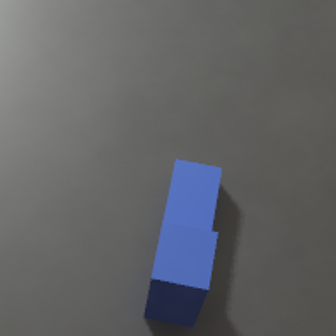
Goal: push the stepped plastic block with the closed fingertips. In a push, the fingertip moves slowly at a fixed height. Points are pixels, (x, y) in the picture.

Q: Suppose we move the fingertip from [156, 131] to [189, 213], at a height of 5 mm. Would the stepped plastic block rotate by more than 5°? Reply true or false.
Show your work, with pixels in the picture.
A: In the picture, it goes mostly down.
The center of mass is at [182, 254]. Projected to the push's height, it's at [179, 266].
The push's line passes right of the center of mass.
Pushing down, right of the center of mass, turns it clockwise.
Answer: true
